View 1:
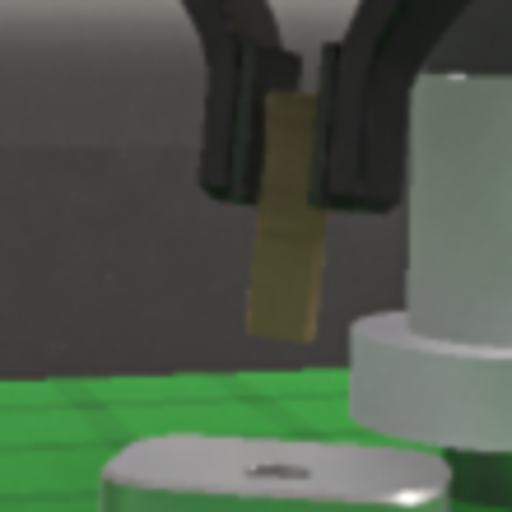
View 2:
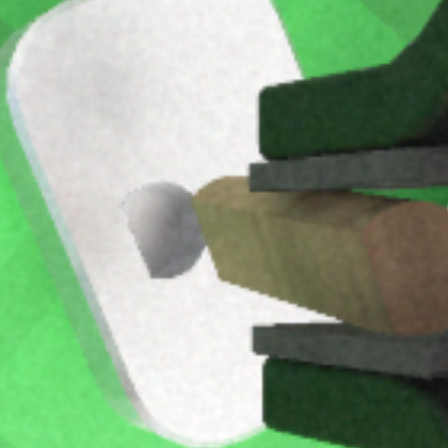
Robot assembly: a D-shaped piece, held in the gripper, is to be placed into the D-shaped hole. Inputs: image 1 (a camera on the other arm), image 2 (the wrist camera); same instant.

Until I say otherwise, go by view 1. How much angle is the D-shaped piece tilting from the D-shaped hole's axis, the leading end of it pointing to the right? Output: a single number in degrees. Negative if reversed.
-5

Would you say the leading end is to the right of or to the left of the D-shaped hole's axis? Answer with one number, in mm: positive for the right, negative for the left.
0.0

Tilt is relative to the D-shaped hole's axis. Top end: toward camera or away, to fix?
away

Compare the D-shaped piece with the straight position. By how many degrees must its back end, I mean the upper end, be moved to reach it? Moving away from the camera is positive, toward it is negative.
+2°
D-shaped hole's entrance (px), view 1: (277, 472)
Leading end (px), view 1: (280, 335)
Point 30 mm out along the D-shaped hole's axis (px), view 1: (281, 265)
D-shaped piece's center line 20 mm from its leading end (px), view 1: (294, 195)
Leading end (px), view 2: (232, 228)
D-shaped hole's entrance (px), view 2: (162, 230)
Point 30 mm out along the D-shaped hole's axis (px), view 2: (273, 229)
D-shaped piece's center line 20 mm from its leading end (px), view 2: (326, 250)
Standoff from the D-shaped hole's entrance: 20.0 mm
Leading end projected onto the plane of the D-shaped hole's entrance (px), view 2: (163, 229)
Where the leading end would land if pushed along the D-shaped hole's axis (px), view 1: (277, 472)

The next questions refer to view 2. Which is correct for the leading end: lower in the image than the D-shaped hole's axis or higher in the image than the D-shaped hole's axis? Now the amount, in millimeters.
0.1 mm higher

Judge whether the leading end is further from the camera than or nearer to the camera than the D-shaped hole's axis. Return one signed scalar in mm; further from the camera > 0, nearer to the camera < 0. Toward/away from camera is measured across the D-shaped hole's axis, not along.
0.1
